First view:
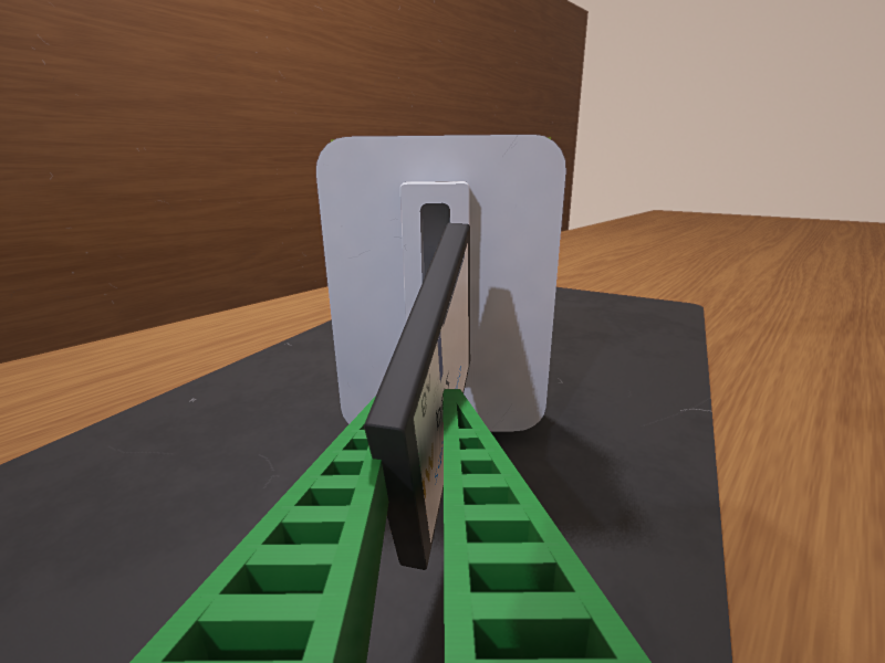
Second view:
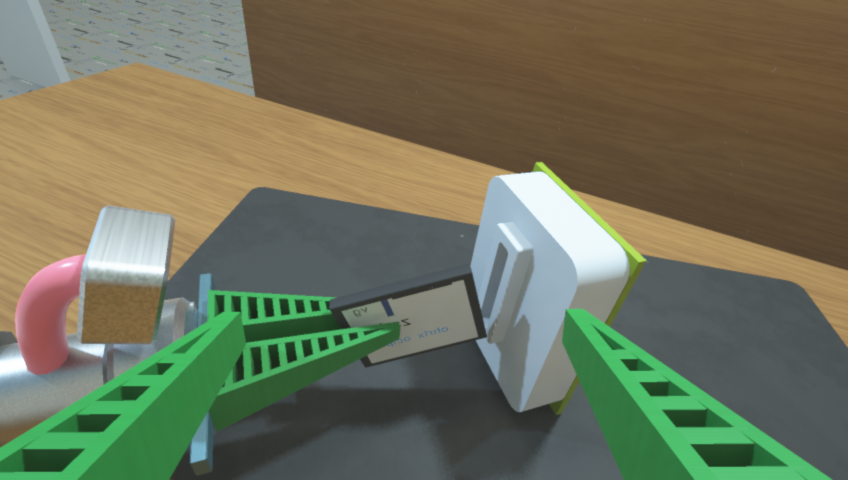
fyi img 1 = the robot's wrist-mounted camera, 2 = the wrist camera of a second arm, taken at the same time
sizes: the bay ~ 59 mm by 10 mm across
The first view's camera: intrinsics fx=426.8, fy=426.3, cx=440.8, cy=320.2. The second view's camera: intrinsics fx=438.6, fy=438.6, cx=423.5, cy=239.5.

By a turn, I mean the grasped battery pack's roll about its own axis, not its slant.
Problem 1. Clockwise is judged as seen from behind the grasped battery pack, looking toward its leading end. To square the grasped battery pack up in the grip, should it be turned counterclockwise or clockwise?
Clockwise

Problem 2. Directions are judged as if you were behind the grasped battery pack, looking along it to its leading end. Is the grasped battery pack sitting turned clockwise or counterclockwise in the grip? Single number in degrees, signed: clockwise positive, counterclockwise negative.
-2

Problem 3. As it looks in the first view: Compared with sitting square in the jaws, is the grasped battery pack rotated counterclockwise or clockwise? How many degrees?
2° counterclockwise
